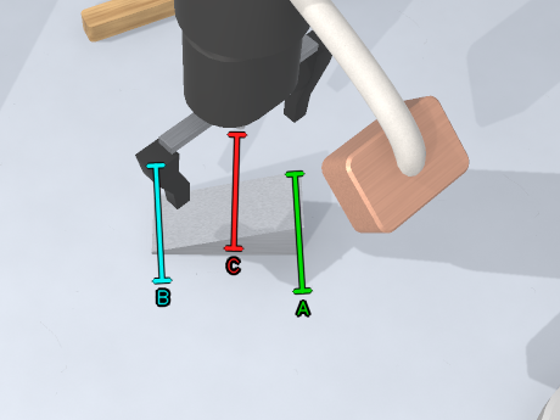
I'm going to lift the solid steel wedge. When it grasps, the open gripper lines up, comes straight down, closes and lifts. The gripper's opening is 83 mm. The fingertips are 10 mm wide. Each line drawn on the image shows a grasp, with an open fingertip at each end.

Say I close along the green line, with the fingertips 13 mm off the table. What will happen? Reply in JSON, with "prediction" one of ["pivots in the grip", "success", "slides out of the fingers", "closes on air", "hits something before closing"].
{"prediction": "success"}
